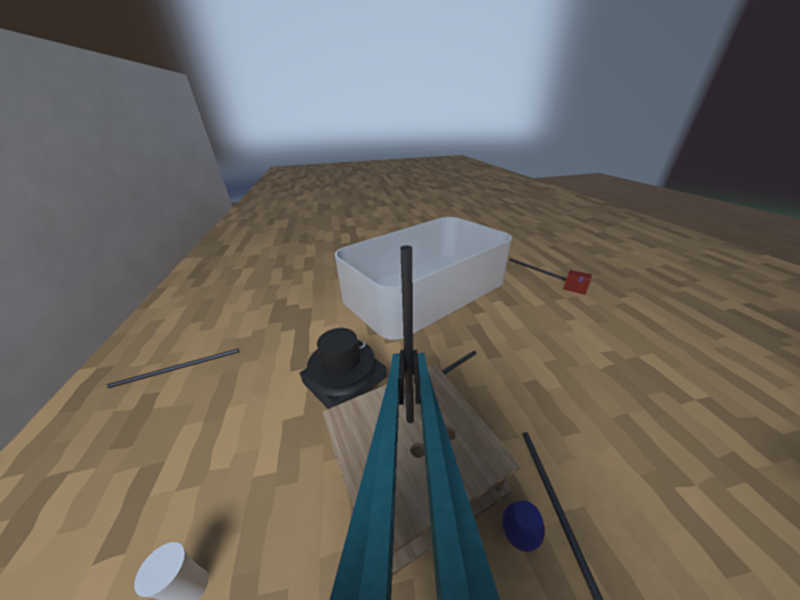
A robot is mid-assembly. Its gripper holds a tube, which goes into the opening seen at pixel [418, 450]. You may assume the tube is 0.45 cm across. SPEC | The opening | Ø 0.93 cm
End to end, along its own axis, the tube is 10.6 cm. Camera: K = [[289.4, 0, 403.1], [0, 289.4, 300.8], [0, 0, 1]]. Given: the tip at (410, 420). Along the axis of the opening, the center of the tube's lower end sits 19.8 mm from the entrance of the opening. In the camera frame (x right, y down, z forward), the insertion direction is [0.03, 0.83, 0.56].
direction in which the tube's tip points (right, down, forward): [0.03, 0.83, 0.56]
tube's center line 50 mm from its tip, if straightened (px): (408, 357)
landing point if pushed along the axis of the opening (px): (410, 439)
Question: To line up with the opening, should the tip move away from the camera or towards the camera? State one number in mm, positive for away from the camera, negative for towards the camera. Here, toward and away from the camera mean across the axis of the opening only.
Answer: -7
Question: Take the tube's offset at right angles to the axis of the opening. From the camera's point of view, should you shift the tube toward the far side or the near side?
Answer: The near side
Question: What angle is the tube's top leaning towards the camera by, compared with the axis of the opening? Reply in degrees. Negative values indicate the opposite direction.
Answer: 0
